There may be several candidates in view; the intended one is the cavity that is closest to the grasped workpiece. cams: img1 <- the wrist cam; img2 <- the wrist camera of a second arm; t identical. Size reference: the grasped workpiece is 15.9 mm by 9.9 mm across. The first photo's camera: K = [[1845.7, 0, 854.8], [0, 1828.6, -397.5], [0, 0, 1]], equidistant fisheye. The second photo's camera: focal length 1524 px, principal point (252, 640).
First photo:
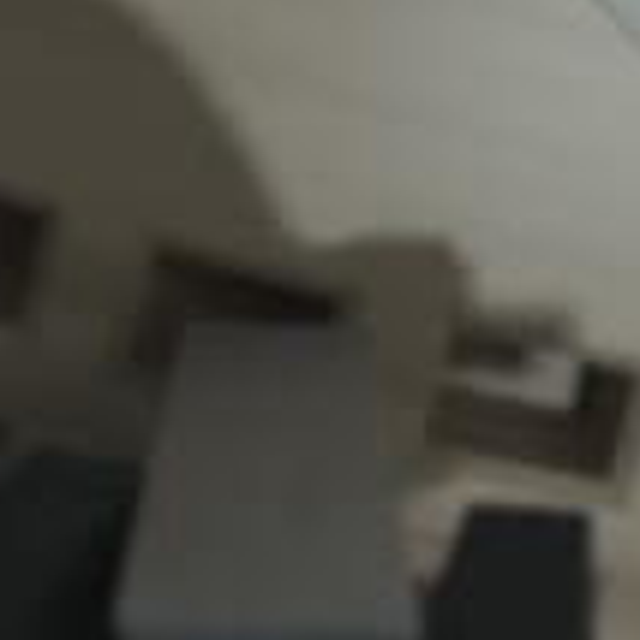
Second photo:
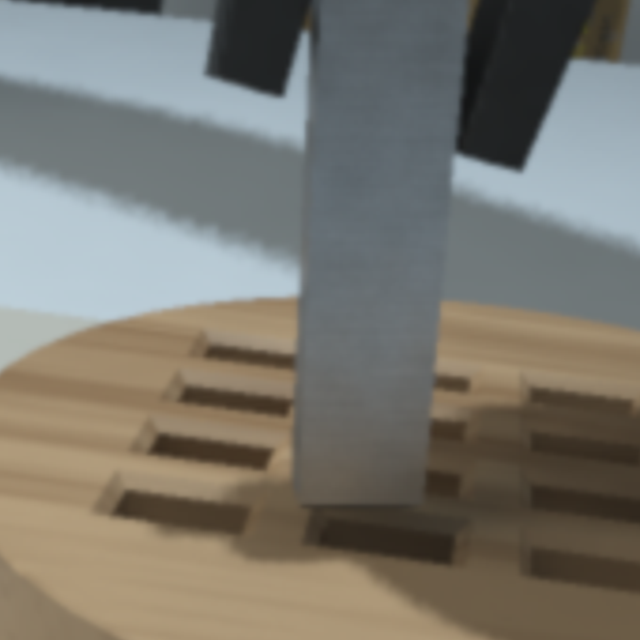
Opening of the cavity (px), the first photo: (231, 337)
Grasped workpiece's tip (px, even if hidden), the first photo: (280, 377)
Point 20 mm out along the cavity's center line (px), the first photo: (206, 402)
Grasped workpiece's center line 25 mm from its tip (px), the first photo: (276, 469)
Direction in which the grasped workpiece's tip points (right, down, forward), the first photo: [-0.29, 0.13, 0.95]
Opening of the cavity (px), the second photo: (389, 531)
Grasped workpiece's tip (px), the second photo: (355, 493)
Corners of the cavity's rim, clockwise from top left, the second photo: (327, 504), (458, 523), (454, 560), (317, 540)
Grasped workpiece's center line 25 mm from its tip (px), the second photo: (367, 305)
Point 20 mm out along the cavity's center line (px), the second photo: (409, 385)
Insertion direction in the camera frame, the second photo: [-0.08, 0.87, 0.49]
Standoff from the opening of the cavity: 4.1 mm
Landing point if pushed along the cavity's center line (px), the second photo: (351, 522)
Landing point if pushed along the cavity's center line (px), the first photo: (283, 364)
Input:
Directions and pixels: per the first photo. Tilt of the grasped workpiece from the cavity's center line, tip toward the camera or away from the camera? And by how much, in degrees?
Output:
1° away
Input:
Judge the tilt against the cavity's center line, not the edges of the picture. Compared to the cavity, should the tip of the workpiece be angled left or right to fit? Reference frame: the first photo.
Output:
Right.
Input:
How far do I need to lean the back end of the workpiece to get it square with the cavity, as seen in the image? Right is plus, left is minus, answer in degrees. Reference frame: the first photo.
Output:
-3°
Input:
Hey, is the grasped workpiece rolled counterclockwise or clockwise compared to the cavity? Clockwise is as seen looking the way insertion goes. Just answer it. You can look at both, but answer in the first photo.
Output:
Counterclockwise
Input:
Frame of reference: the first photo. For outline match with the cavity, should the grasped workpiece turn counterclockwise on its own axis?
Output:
No
